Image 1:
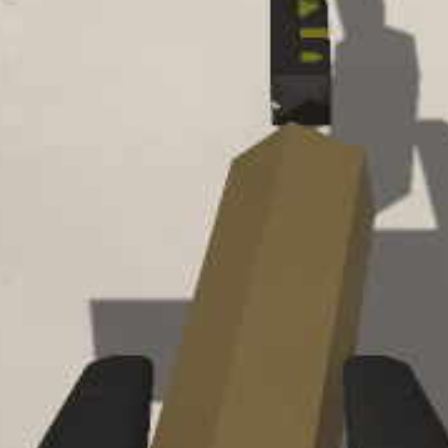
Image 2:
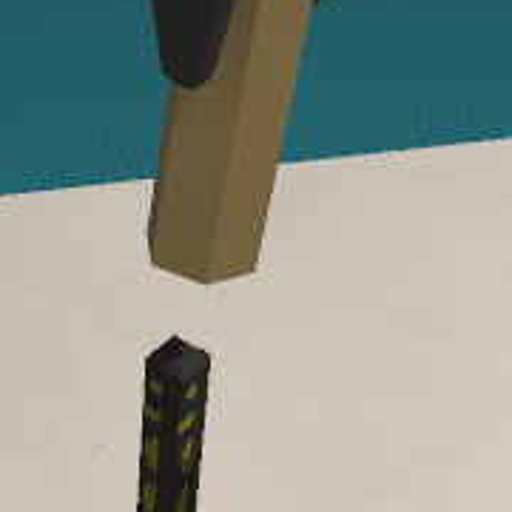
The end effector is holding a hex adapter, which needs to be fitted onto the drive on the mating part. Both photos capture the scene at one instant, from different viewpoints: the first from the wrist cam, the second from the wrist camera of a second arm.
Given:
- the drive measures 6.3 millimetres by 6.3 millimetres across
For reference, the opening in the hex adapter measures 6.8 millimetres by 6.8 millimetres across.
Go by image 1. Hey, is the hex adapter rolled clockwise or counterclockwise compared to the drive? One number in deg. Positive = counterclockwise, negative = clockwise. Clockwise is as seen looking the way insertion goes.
11

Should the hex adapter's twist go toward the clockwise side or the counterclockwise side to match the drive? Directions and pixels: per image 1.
clockwise

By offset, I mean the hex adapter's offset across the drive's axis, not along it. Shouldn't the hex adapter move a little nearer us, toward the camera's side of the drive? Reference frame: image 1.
No

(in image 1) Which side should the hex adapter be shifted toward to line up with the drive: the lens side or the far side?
the far side

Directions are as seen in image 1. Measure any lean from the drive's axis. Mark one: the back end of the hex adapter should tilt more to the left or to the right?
right
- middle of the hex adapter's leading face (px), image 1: [304, 184]
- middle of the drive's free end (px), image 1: [301, 106]
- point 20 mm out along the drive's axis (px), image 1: [305, 220]
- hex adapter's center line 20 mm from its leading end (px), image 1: [276, 316]
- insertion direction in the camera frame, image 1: [0.00, -0.59, 0.81]
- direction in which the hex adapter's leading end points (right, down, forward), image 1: [0.14, -0.58, 0.80]
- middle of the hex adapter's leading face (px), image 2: [199, 253]
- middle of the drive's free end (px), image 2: [179, 350]
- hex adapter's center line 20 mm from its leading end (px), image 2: [227, 103]
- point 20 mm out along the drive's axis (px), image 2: [188, 226]
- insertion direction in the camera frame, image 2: [0.00, 0.72, 0.69]
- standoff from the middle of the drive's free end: 16.7 mm
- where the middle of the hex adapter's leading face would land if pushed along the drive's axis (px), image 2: [191, 356]
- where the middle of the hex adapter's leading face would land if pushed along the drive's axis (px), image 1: [301, 91]
